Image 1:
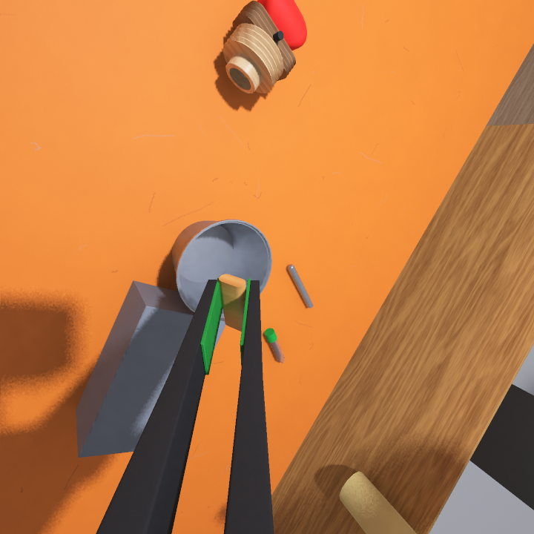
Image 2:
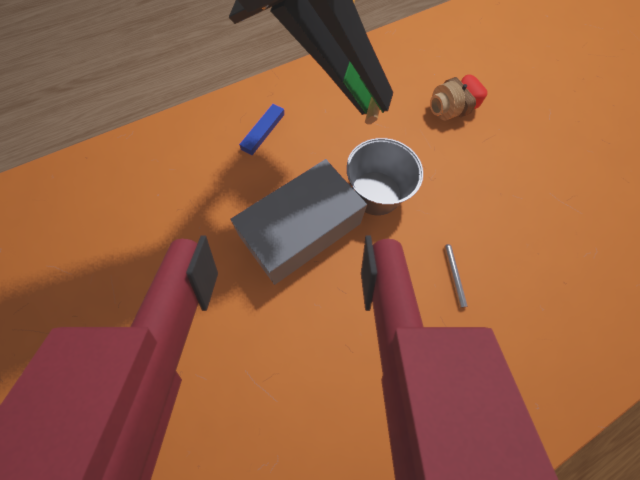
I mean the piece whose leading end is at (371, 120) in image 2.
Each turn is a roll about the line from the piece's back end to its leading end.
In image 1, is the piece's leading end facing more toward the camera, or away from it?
away
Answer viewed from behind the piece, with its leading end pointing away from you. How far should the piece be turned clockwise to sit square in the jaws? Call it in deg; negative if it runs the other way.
-29
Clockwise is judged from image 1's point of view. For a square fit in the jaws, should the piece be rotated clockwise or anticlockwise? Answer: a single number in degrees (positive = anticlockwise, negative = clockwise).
+29
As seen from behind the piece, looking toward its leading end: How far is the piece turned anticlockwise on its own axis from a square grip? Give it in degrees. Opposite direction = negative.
-29
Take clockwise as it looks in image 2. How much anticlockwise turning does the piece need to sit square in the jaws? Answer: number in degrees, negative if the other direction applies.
-29
